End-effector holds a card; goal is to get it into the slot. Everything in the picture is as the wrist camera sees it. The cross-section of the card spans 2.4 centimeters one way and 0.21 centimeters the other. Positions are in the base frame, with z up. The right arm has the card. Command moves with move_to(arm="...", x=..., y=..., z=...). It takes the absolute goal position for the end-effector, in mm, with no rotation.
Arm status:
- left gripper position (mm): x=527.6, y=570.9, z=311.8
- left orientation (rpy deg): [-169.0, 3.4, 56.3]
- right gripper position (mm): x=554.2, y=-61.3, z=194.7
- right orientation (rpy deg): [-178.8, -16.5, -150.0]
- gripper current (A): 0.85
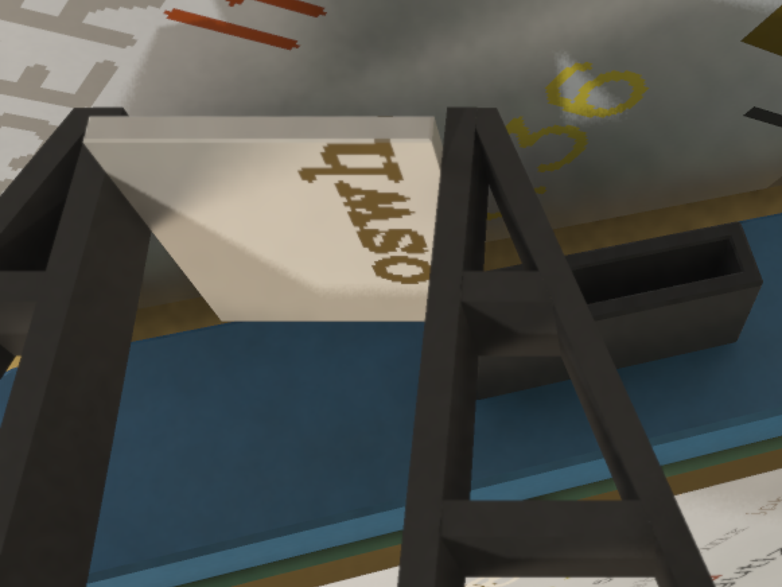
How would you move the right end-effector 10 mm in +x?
move_to(arm="right", x=564.2, y=-61.3, z=194.7)
